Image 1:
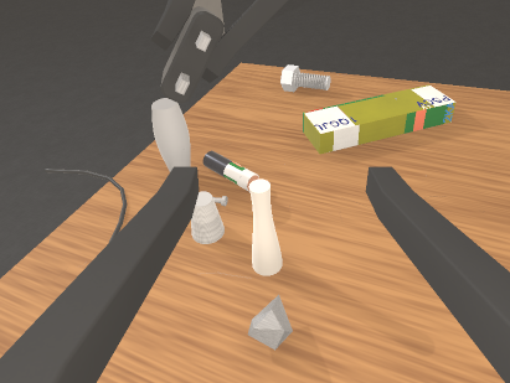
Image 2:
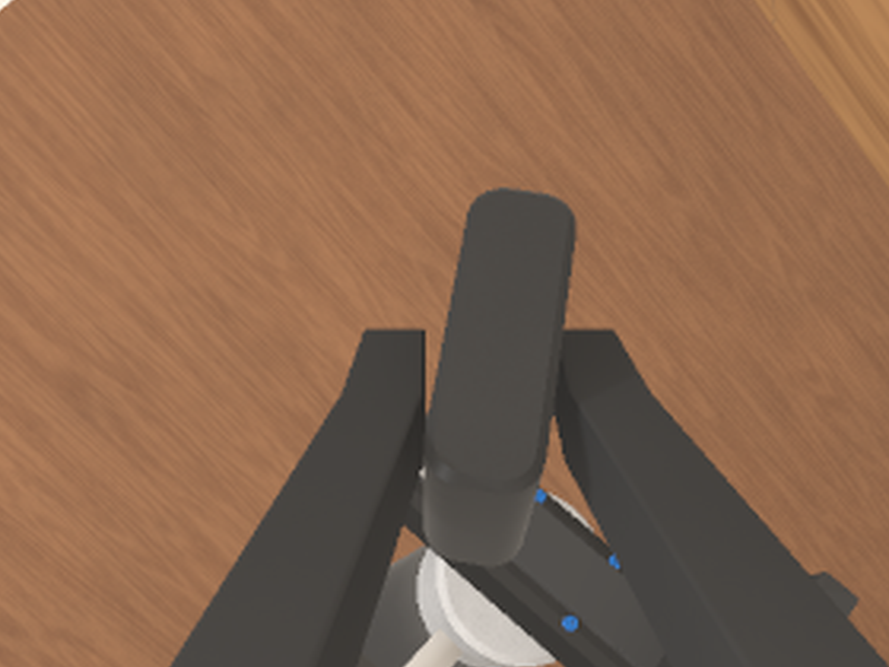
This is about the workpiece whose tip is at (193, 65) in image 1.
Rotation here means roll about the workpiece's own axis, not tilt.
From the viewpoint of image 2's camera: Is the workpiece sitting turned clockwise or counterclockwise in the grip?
Clockwise
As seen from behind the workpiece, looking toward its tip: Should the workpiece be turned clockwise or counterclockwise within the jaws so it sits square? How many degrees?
Counterclockwise, 10°
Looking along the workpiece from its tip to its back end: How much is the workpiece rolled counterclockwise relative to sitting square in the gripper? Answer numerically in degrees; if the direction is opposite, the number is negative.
10
